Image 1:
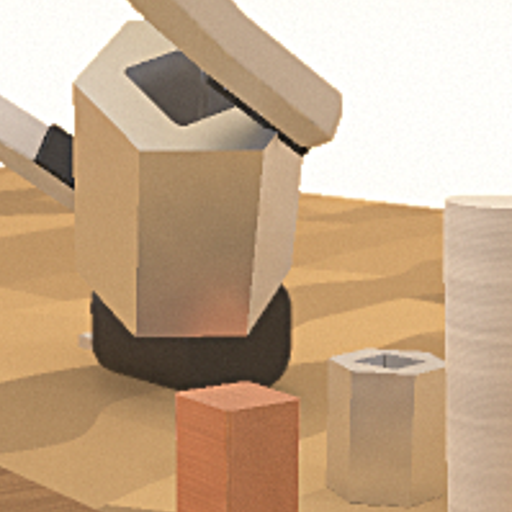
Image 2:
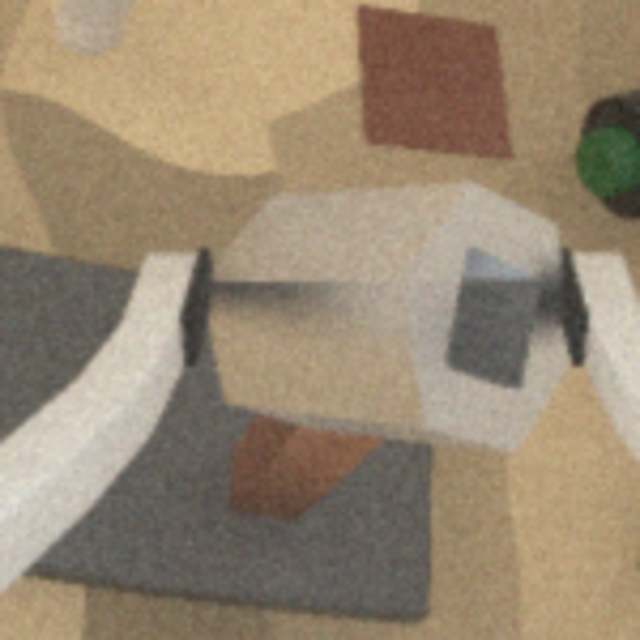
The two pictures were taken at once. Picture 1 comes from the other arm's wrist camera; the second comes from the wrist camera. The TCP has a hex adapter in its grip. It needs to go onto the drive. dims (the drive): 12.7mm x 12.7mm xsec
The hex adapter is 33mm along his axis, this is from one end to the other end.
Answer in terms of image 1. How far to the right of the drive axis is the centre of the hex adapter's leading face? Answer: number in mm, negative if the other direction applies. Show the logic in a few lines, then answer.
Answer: Bottom at (184, 271), drive at (237, 395)
Gap along the axis ≈ 15.2 mm
Pushed straight on, it lands at (184, 376)
Its miss has a component of 53.0 px to the left
Scale that way ≈ 7.18 px/mm
Offset = 53.0 / 7.18 = 7.4 mm
Answer: -7.4
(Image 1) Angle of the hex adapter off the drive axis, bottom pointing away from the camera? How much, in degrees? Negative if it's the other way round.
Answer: 34
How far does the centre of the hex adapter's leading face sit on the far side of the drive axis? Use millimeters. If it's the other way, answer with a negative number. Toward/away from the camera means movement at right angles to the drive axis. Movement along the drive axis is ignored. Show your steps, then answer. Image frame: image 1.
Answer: Image 1: bottom at (184, 271), drive at (237, 395)
Image 2: bottom at (292, 314), drive at (359, 376)
Let g be the gap along the axis, d the offset away from image 1's camera, and s the offset to the right in image 1
s ≈ -7.4 mm
In image 1 it looks 17.4 mm out along the axis: 0.97 g + 0.23 d = 17.4
In image 2 it looks -11.3 mm across the axis (right is positive): -1.0 d = -11.3
Solving: g = 15.3 mm, d = 11.3 mm
Answer: 11.3
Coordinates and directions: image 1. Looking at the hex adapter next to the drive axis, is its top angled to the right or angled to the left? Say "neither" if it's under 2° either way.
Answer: Right
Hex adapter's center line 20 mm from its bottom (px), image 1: (189, 160)
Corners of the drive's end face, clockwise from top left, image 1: (172, 392), (247, 381), (302, 398), (227, 411)
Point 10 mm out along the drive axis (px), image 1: (238, 323)
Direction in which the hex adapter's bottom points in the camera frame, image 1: [-0.12, 0.63, 0.76]
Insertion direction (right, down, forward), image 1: [-0.03, 0.96, 0.28]
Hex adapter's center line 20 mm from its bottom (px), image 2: (409, 318)
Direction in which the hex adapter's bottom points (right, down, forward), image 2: [-0.71, 0.08, 0.70]
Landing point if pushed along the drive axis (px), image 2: (264, 357)
